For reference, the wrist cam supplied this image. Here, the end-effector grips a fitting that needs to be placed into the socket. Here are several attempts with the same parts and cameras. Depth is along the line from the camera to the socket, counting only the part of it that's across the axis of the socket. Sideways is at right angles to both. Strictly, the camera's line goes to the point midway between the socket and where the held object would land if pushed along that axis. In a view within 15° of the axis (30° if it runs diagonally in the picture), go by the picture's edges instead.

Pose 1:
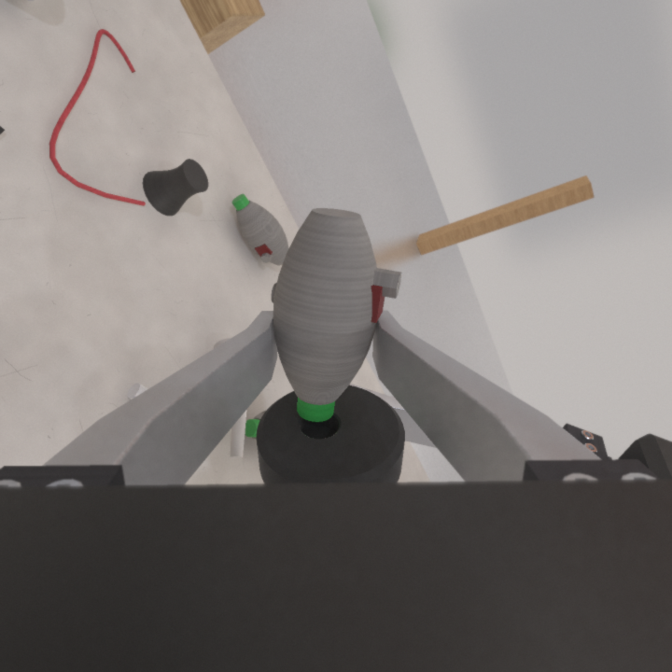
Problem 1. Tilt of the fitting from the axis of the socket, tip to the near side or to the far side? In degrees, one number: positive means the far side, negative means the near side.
-8.9

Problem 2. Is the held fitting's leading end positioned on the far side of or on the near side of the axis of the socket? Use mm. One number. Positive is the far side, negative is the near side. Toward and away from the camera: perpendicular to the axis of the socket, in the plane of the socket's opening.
3.8

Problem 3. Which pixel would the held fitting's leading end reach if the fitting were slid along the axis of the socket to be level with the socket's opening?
[315, 416]

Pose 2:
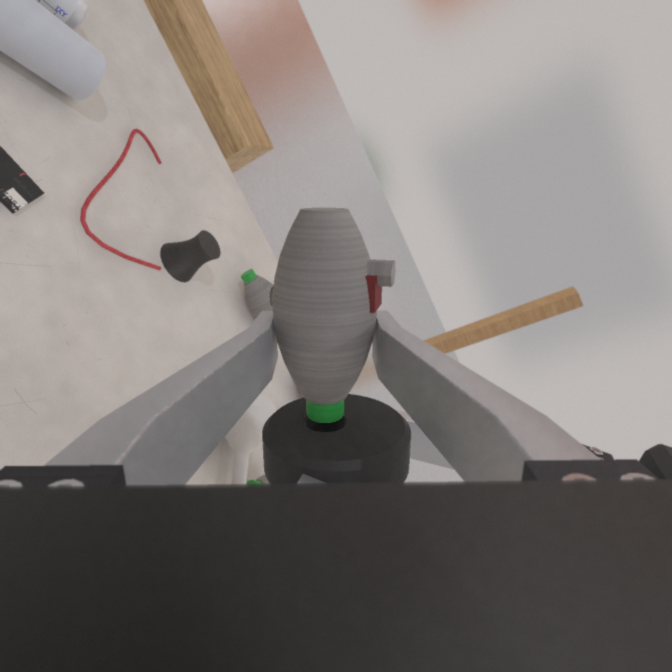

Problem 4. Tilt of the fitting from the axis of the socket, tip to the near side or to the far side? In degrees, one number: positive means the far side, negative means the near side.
0.0

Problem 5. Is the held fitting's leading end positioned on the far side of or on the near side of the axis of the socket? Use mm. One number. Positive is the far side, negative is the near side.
0.0

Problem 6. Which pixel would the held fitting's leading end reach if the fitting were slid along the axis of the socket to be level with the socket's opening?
[325, 421]

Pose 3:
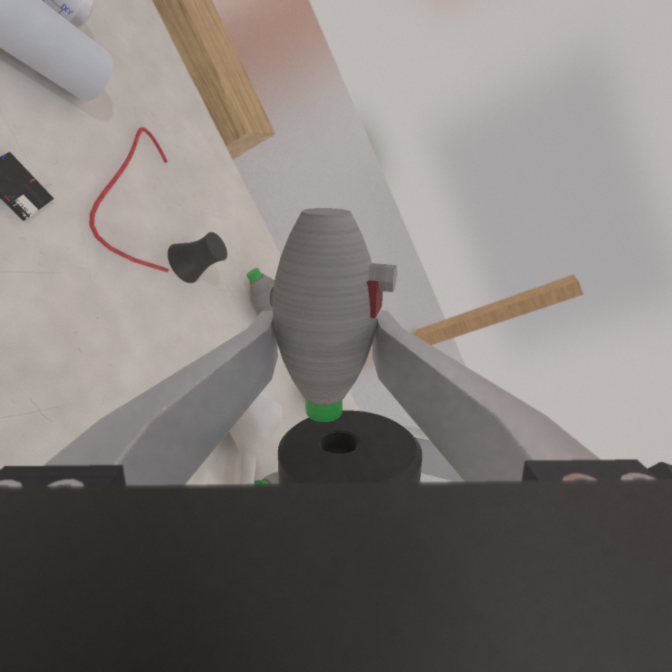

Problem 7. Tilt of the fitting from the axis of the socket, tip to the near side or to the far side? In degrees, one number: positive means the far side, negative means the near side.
2.1

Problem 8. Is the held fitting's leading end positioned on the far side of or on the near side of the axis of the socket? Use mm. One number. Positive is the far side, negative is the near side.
0.4

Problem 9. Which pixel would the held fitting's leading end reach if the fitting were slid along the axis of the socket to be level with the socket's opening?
[323, 440]

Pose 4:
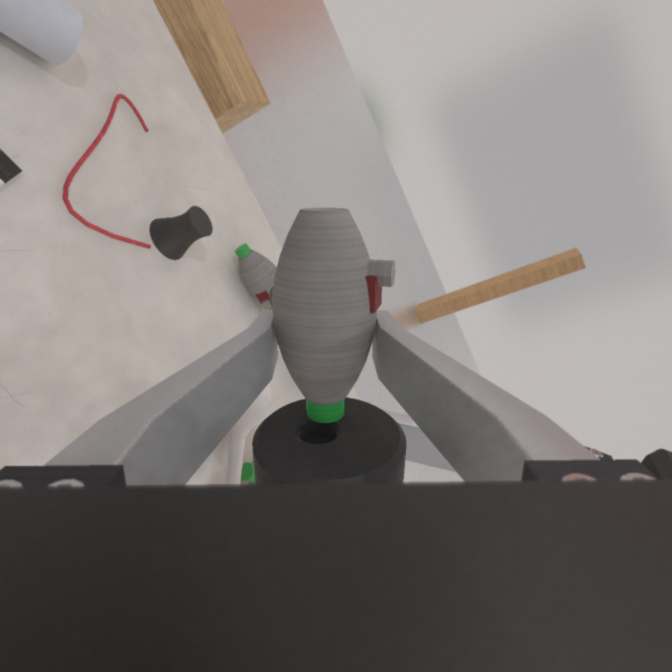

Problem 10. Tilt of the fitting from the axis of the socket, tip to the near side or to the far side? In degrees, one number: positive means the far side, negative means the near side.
-4.7

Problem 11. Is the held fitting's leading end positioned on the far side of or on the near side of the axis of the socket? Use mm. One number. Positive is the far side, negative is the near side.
6.6

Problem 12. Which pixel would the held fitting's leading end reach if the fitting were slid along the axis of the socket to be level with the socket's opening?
[325, 419]

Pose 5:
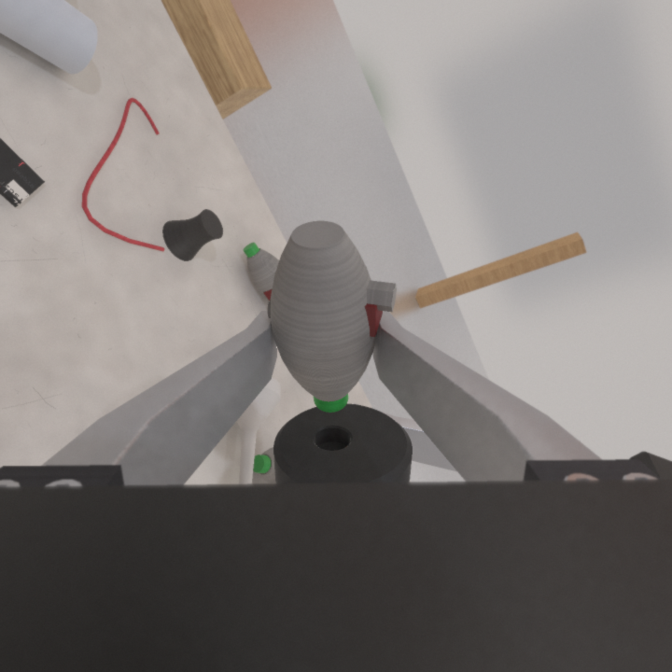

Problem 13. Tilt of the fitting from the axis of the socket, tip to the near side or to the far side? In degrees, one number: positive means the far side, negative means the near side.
16.4

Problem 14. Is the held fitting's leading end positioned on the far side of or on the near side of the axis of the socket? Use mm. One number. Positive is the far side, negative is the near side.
5.3

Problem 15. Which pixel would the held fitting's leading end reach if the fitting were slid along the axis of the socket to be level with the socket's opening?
[331, 429]

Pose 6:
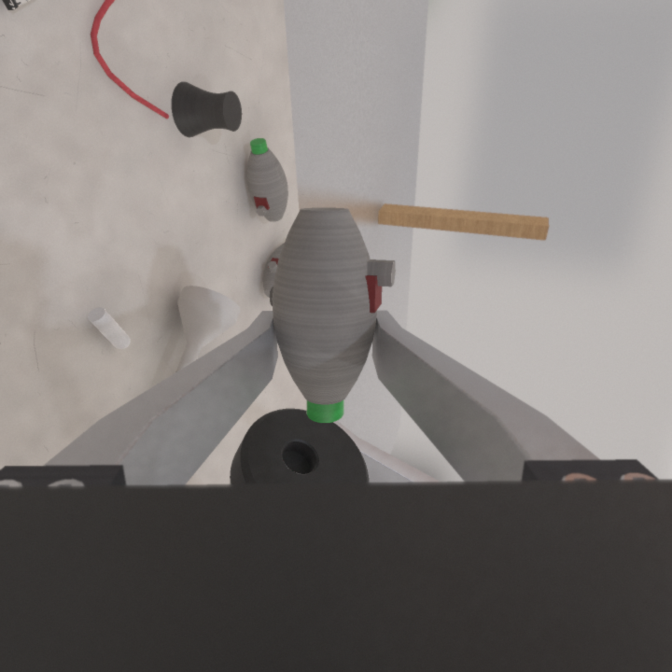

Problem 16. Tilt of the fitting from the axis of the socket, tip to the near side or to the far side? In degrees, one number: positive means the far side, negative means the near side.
-12.3

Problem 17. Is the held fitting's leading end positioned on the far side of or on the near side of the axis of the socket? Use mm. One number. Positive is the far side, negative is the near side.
2.9

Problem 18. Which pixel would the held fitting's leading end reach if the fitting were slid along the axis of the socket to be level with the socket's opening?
[301, 449]

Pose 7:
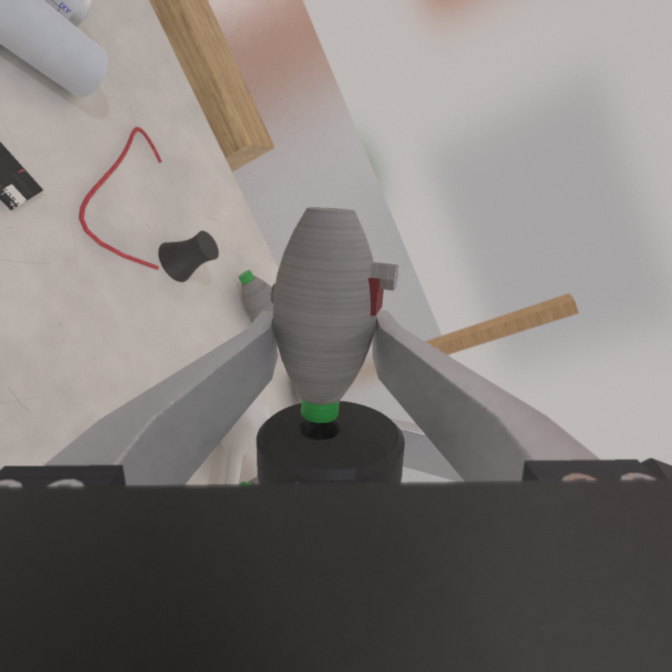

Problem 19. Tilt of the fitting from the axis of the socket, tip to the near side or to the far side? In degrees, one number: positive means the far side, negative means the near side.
0.0

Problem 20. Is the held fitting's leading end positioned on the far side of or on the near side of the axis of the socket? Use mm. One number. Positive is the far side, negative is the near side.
0.4

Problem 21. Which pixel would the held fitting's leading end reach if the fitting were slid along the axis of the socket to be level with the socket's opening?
[319, 428]

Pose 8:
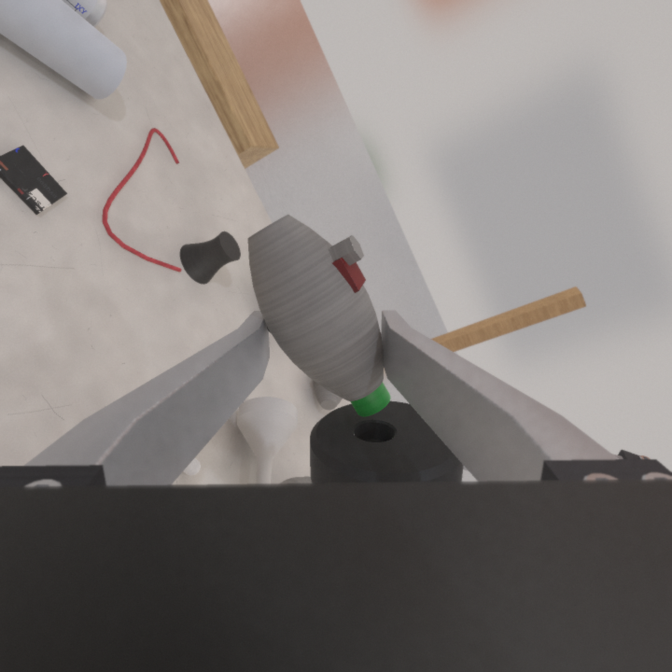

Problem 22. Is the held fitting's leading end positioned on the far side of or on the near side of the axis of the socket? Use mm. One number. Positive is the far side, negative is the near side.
5.4

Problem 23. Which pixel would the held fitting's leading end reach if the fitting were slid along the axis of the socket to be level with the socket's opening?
[374, 423]
